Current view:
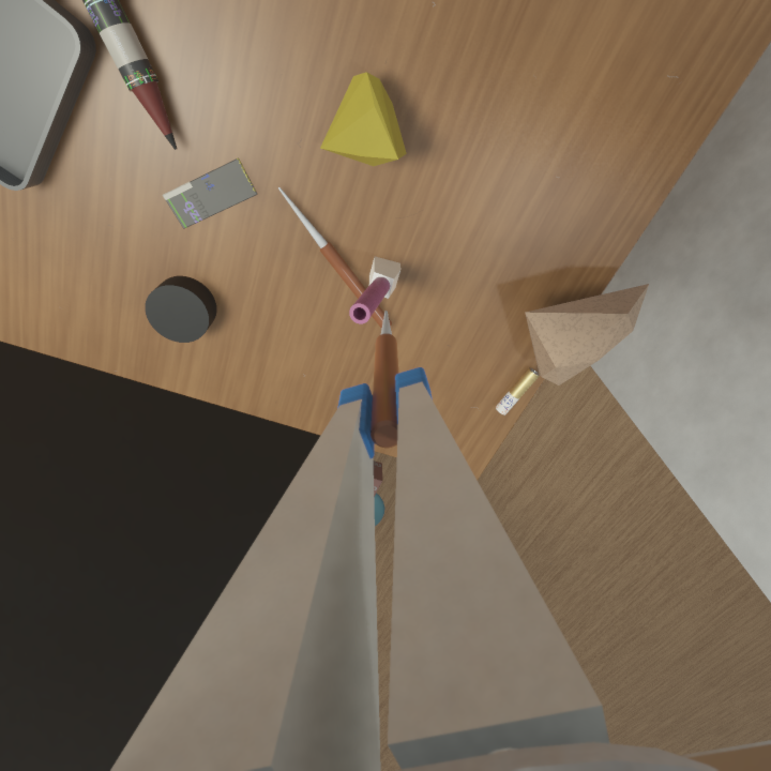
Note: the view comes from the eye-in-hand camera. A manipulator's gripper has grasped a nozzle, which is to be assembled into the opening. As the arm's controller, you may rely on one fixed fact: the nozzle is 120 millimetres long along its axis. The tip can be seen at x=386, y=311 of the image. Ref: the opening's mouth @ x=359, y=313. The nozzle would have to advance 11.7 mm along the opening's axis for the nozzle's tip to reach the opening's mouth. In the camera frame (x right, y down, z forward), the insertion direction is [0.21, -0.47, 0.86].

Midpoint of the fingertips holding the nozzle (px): x=385, y=391
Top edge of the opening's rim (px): x=359, y=307
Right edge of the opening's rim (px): x=366, y=314
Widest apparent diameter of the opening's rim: 14 px
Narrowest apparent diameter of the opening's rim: 12 px
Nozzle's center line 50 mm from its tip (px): x=386, y=346
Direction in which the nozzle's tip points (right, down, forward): [0.00, -0.43, 0.90]
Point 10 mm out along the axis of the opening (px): x=354, y=320
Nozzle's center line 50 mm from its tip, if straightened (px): x=361, y=351
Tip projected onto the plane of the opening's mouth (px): x=390, y=304

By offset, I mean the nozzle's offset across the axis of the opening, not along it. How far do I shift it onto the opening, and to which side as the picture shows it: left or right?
17.3 mm to the left

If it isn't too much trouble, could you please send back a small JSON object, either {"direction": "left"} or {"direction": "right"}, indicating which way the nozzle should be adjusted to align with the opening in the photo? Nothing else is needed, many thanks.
{"direction": "left"}

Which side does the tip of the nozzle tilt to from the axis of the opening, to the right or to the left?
Left

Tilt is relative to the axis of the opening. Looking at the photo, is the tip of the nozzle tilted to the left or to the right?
To the left.

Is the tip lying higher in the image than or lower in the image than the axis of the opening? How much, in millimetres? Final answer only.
Higher, 6.6 mm

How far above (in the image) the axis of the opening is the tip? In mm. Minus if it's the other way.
6.6

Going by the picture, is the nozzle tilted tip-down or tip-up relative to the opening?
tip-down

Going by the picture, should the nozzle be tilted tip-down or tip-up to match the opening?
tip-up
